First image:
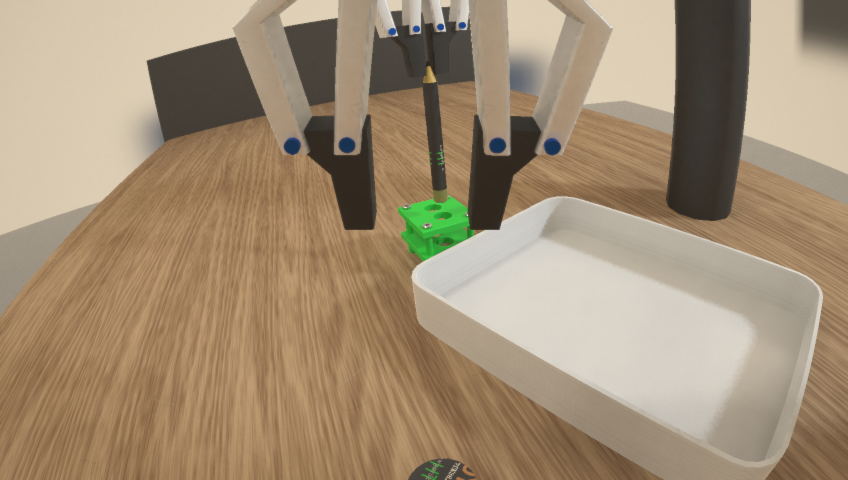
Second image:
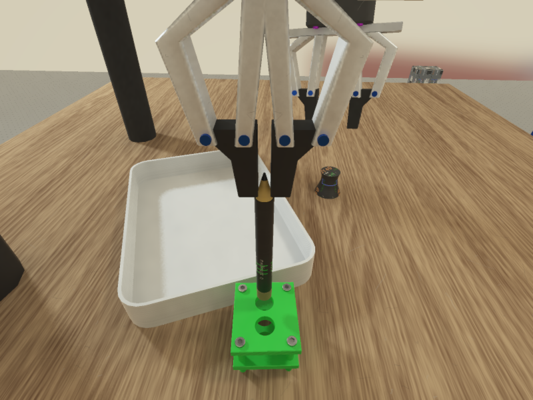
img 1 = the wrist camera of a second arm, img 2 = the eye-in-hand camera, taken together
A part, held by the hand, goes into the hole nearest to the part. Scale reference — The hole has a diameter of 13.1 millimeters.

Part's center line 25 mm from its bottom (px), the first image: (437, 166)
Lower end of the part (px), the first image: (440, 200)

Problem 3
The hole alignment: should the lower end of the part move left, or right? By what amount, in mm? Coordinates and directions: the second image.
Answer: 0.2 mm right
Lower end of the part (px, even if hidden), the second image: (264, 294)
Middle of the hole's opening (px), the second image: (264, 301)
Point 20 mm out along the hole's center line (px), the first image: (440, 189)

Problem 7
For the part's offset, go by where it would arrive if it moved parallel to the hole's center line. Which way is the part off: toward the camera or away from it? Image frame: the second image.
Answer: Toward the camera, 1.5 mm.
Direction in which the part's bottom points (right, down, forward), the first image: [0.10, 0.89, 0.45]
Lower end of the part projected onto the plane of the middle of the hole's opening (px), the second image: (264, 303)
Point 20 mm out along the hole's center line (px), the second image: (264, 284)
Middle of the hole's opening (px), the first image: (442, 215)
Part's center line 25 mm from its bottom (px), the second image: (264, 271)
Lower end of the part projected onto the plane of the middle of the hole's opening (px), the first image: (442, 214)
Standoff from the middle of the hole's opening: 10.7 mm

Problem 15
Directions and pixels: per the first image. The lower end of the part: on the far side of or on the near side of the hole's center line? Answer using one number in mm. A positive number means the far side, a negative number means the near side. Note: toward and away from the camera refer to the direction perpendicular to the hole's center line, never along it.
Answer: 1.5

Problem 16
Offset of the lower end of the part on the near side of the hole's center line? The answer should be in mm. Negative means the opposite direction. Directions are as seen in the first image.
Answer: -1.5
